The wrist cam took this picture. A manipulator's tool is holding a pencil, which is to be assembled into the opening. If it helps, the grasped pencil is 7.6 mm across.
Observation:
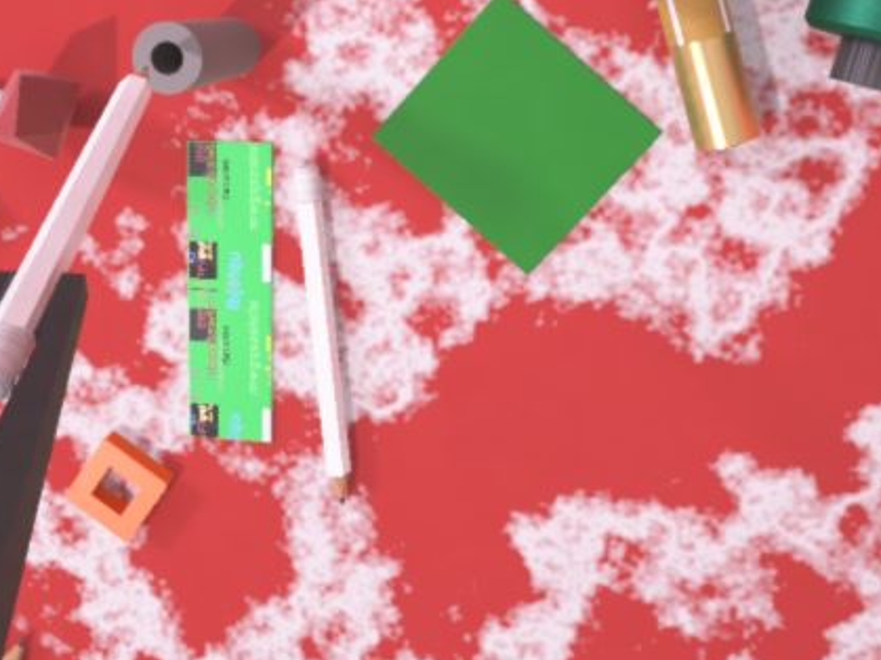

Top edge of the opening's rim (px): [163, 41]
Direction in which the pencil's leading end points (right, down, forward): [0.01, -0.48, 0.88]
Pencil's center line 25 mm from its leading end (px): [121, 117]
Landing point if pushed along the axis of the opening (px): [159, 64]
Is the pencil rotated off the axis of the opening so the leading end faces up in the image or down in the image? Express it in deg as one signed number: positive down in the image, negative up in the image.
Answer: -23.1
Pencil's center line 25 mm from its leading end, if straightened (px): [104, 74]
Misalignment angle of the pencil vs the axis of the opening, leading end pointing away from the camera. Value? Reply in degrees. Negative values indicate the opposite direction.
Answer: 2.8
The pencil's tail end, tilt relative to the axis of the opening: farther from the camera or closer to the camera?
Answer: Closer
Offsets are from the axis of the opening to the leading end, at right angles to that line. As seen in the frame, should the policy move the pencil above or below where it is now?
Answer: Above
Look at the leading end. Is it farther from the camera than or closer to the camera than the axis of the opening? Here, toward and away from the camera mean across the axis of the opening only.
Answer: Farther
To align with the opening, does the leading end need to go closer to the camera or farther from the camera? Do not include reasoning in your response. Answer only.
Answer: Closer
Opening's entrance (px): [166, 58]
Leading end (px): [146, 67]
